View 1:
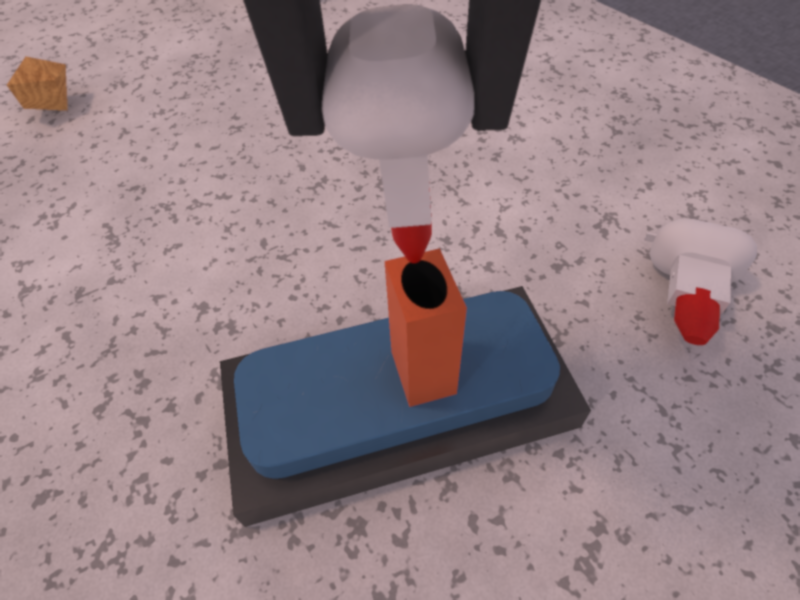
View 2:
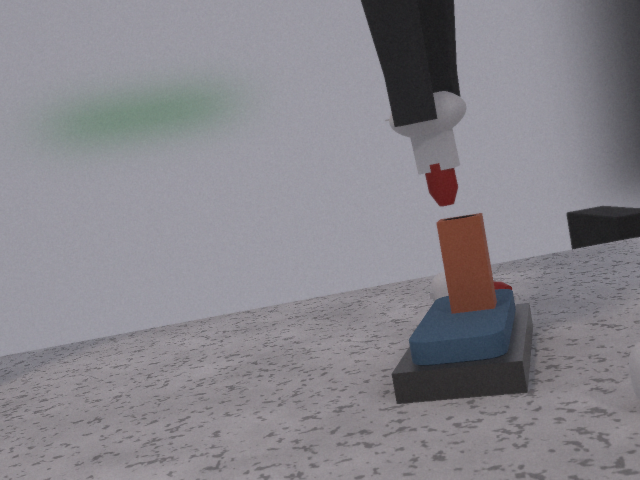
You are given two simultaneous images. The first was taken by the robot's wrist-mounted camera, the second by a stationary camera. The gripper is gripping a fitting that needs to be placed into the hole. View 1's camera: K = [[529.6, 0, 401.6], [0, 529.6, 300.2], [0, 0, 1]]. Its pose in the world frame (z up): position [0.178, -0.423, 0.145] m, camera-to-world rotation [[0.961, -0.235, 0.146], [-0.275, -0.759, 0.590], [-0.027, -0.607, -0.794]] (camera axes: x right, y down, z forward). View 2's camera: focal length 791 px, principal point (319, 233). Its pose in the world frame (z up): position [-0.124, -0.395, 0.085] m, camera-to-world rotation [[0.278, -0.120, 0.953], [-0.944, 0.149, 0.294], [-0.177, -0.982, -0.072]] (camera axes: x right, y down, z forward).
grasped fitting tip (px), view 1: (414, 251)
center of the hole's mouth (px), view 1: (424, 283)
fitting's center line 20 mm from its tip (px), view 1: (406, 174)
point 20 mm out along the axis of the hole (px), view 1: (424, 213)
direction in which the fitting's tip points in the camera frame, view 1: [0.09, 0.62, 0.78]
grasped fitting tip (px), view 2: (446, 205)
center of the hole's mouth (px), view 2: (459, 217)
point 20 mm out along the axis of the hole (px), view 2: (451, 169)
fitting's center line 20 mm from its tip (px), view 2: (436, 157)
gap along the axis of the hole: 5.9 mm
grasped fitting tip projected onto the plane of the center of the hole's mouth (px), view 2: (449, 219)
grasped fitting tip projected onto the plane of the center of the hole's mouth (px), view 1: (414, 270)

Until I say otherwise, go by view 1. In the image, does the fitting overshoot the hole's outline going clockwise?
Yes.

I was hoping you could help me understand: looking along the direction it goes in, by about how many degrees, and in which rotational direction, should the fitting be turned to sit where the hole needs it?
14° counterclockwise

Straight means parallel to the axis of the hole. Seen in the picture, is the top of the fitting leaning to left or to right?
left

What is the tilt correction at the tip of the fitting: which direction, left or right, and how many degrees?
Left, 3°

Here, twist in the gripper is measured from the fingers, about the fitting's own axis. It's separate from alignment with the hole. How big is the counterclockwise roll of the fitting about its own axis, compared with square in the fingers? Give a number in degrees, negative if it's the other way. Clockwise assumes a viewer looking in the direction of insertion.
1

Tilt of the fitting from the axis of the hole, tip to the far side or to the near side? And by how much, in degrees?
1 degree to the near side

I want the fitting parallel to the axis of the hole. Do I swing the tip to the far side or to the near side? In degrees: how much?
1 degree to the far side

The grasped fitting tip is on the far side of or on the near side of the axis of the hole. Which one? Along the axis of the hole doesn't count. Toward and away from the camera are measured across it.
far side

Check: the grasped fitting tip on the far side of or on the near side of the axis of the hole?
far side

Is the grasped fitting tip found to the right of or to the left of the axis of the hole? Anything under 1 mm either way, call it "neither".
left

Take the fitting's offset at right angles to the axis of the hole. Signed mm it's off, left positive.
2.1 mm

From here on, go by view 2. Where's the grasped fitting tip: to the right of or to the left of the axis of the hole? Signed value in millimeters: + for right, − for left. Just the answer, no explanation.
-4.2
